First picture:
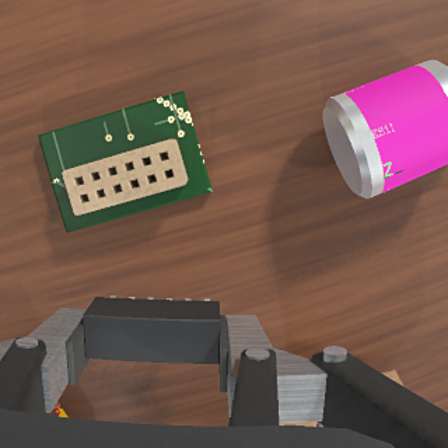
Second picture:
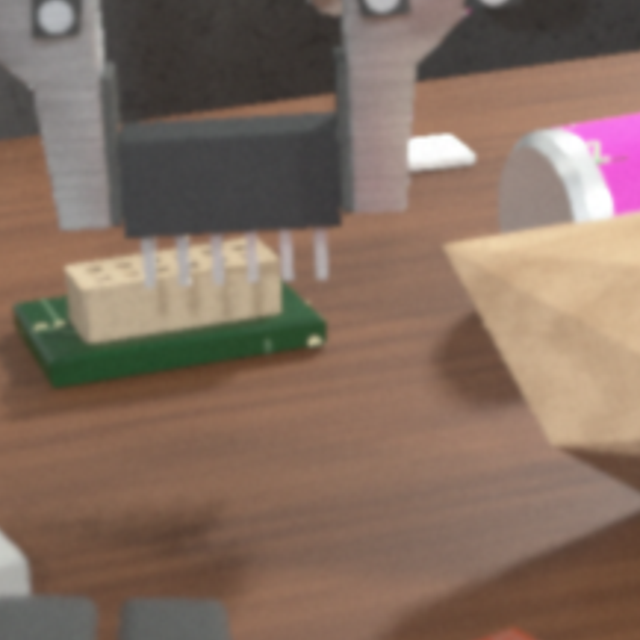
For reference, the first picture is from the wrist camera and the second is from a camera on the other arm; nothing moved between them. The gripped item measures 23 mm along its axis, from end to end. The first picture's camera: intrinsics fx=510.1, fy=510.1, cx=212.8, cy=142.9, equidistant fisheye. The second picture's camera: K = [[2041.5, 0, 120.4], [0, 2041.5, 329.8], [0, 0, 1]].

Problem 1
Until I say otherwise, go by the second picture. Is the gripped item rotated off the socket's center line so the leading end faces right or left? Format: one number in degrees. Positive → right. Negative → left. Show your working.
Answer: Leading end at (236, 276)
20 mm back along its center line: (228, 145)
If it were straight, that would be at (228, 145)
The difference has a component of 0.3 px right
At about 6.88 px/mm, that's 0.3 / 6.88 = 0.0 mm
Its tail end leans asin(0.0 / 20) = 0° that way
=> 0

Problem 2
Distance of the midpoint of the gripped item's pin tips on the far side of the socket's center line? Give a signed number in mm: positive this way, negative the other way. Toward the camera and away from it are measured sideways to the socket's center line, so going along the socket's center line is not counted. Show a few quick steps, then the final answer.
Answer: Leading end at (236, 276), socket at (171, 262)
Gap along the axis ≈ 8.8 mm
Pushed straight in, it lands at (239, 331)
Its miss has a component of 72.8 px closer to the camera
Scale that way ≈ 2.06 px/mm
Offset = 72.8 / 2.06 = 35.3 mm
=> -35.3

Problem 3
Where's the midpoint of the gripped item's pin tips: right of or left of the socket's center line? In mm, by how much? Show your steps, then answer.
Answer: Leading end at (236, 276), socket at (171, 262)
Gap along the axis ≈ 8.8 mm
Pushed straight in, it lands at (239, 331)
Its miss has a component of 63.4 px right
Scale that way ≈ 6.31 px/mm
Offset = 63.4 / 6.31 = 10.0 mm
=> Right, 10.0 mm

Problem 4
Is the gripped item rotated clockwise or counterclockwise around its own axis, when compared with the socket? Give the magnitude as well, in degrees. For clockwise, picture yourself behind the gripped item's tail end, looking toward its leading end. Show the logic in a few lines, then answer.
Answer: Across its leading end, its midline runs from (145, 280) to (326, 271)
Matched to the socket, that would run from (148, 289) to (321, 263)
So it's rolled about 17° clockwise
=> Clockwise, 17°
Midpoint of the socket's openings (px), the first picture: (123, 177)
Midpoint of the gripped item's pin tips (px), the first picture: (160, 309)
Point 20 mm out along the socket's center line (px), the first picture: (109, 184)
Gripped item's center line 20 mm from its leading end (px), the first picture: (152, 336)
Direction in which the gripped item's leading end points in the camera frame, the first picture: [-0.01, -0.01, 1.00]
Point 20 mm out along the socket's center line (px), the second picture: (162, 146)
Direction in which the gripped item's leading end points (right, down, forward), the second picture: [0.07, 0.94, 0.34]
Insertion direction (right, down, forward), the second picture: [0.08, 0.94, 0.34]
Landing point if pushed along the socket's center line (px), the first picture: (163, 299)
